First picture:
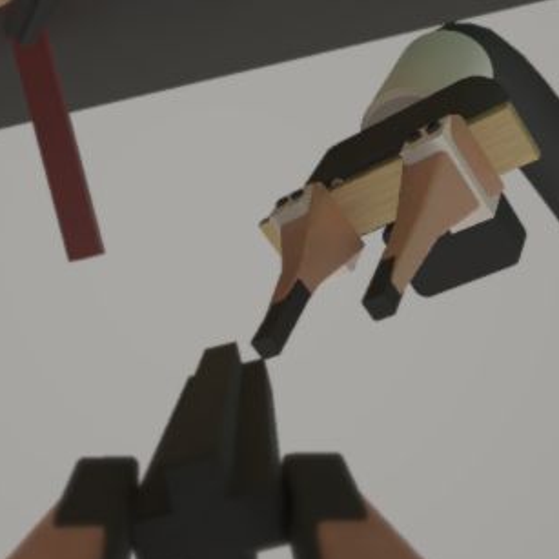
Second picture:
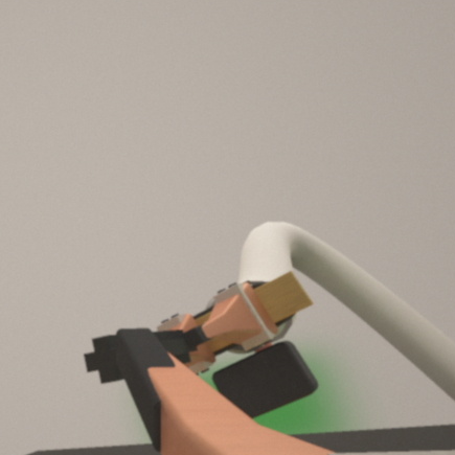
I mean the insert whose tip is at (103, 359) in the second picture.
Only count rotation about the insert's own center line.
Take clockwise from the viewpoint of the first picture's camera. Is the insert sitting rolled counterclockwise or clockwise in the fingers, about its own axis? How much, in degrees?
Counterclockwise, 14°

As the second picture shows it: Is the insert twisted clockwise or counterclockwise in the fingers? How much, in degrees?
Clockwise, 14°
